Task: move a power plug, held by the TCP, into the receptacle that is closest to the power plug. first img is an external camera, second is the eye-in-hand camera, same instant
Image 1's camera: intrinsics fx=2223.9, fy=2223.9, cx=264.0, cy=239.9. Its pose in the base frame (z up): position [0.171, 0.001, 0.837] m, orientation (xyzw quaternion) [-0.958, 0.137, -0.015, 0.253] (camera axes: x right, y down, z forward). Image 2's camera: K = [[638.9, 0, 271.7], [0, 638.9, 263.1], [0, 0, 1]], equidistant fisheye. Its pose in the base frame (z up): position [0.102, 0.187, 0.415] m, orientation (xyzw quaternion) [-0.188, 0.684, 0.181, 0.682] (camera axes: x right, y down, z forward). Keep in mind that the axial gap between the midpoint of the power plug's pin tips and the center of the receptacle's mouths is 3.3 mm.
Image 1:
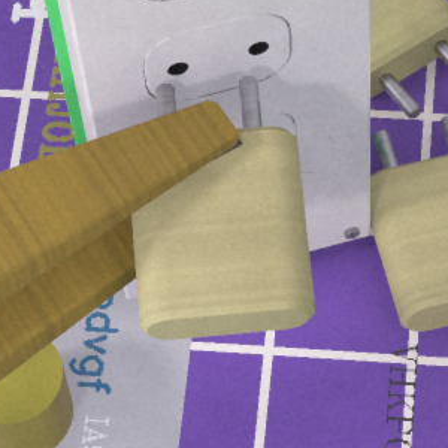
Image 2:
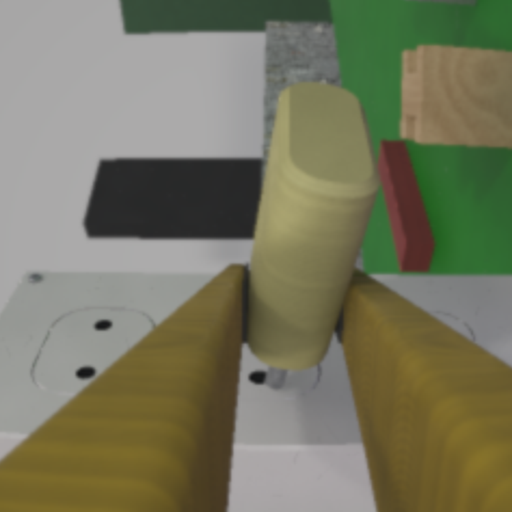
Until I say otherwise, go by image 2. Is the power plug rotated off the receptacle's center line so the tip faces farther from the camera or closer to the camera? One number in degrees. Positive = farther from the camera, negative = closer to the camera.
11
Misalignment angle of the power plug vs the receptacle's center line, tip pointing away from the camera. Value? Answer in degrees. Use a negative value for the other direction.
11
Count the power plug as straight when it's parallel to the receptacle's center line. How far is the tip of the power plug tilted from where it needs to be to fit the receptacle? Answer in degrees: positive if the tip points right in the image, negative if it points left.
-8°
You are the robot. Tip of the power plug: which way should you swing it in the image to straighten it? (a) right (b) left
a
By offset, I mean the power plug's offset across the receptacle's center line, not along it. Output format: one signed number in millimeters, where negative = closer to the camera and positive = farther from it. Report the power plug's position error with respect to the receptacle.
-4
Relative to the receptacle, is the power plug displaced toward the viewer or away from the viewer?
Toward the viewer
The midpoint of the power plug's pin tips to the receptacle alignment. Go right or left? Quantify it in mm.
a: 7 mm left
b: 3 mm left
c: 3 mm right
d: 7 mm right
b
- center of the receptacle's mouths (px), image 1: [218, 58]
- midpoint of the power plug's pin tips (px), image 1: [206, 82]
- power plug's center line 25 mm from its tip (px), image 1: [215, 183]
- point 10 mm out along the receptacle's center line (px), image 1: [229, 93]
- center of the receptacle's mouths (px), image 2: [260, 351]
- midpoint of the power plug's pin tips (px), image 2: [275, 350]
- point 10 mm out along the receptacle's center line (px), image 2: [260, 317]
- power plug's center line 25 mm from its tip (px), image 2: [294, 270]
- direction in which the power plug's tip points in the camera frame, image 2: [-0.15, 0.75, 0.65]
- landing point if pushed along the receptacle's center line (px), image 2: [274, 361]
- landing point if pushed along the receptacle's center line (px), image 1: [202, 71]
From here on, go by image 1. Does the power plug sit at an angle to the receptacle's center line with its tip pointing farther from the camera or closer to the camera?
closer
